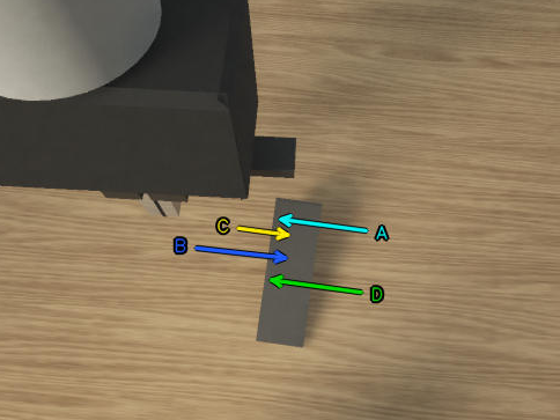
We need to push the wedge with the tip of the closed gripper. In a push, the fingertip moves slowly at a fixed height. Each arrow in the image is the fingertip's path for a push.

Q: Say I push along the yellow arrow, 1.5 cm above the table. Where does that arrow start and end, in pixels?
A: From (238, 228) to (287, 234)

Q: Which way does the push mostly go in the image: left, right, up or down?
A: right

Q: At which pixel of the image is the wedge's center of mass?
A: (292, 257)

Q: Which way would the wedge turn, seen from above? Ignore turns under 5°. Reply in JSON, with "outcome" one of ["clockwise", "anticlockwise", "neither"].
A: {"outcome": "clockwise"}
